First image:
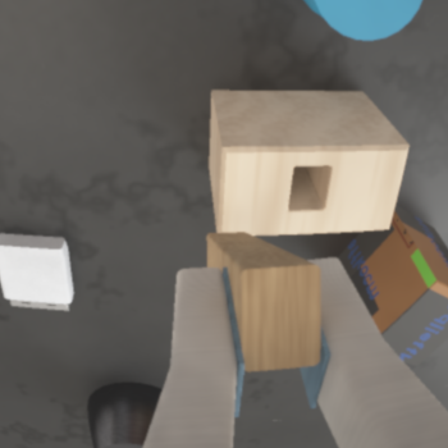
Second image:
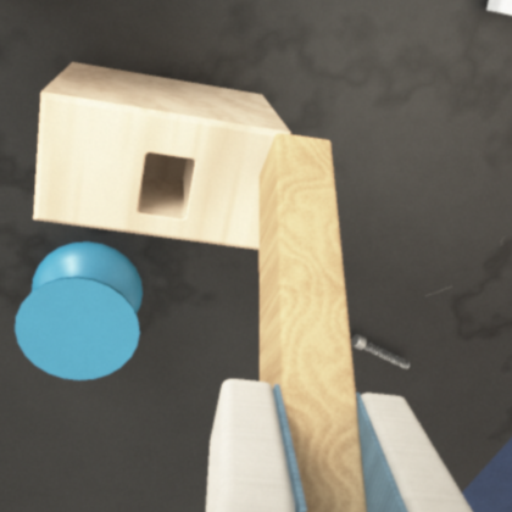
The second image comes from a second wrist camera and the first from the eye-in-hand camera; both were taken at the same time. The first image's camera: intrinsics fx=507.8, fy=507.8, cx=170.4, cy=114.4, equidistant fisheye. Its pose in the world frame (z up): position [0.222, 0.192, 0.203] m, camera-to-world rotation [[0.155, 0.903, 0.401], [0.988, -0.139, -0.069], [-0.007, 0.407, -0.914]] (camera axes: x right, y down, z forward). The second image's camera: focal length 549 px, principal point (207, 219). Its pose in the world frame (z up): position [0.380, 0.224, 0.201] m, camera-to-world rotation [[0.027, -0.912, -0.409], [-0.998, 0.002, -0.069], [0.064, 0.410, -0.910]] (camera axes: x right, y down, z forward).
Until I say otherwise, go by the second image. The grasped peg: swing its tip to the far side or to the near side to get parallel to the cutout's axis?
far side
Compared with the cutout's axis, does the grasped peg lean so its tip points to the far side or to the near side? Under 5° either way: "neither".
near side
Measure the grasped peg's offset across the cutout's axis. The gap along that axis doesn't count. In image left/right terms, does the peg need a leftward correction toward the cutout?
Yes
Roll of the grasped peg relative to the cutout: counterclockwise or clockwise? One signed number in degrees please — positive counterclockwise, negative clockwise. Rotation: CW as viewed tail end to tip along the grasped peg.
1
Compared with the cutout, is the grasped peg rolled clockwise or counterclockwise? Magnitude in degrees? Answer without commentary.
counterclockwise, 1°
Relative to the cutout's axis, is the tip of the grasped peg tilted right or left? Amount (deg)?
right, 14°
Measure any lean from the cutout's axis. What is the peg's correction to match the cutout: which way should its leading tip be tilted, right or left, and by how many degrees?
Left, 14 degrees
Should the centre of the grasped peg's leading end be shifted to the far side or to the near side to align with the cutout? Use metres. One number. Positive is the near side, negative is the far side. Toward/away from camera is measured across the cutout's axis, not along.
-0.003
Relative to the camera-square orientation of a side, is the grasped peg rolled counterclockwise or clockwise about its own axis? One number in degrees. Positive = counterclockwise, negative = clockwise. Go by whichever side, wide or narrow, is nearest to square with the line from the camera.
-18
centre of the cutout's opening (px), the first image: (309, 189)
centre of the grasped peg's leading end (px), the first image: (227, 259)
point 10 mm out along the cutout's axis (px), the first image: (316, 204)
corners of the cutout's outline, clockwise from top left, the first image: (293, 166), (332, 165), (324, 210), (287, 211)
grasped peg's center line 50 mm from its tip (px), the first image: (249, 283)
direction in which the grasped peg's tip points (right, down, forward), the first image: [0.00, 0.16, 0.99]
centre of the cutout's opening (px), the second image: (166, 187)
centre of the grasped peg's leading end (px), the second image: (293, 160)
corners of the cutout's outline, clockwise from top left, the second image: (146, 152), (196, 159), (185, 220), (137, 213)
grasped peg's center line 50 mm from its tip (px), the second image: (302, 351)
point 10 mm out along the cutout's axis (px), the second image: (166, 200)
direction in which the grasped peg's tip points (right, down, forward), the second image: [0.05, -0.84, 0.55]
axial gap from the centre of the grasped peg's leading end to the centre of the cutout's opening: 0.016 m
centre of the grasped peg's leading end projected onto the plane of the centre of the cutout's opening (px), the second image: (281, 143)
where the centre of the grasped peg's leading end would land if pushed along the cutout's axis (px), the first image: (224, 231)
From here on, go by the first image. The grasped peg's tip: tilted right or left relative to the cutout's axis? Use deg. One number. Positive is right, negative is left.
-10
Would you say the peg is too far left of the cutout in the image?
Yes
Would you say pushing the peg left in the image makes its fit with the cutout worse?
Yes
